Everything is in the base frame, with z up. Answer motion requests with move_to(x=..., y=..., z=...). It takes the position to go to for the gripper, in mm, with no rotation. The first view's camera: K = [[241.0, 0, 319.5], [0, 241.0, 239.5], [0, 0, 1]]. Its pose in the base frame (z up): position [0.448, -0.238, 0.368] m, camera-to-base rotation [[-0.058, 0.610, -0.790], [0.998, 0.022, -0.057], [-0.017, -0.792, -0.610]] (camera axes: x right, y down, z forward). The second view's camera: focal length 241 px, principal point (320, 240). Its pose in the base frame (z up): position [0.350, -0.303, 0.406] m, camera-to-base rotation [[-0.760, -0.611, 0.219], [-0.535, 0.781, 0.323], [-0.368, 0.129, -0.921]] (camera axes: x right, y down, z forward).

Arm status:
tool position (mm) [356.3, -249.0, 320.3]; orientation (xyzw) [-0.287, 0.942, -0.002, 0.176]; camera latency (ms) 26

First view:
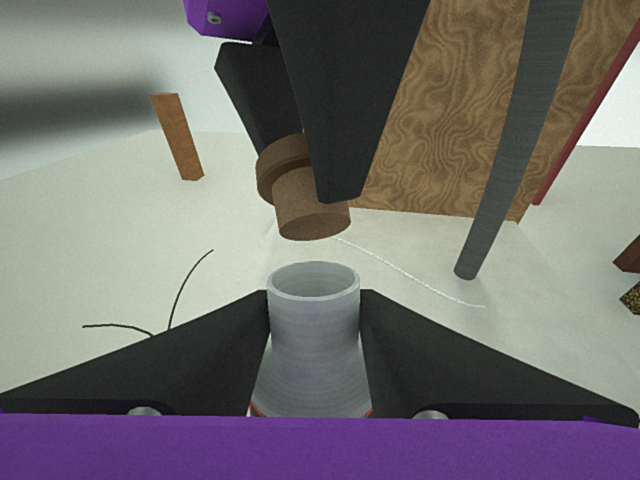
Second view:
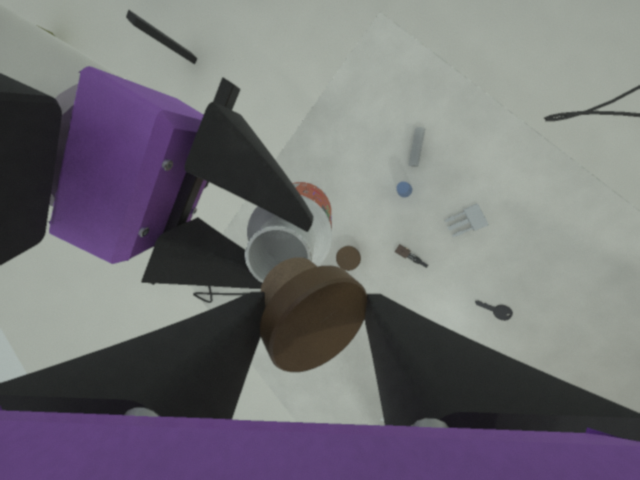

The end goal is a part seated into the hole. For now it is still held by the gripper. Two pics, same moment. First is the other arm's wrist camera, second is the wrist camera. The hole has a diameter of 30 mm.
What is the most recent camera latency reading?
26 ms
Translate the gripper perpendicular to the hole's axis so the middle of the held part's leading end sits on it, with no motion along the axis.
move_to(x=365.9, y=-249.3, z=324.2)
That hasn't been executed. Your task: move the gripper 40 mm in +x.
move_to(x=396.3, y=-249.0, z=320.3)
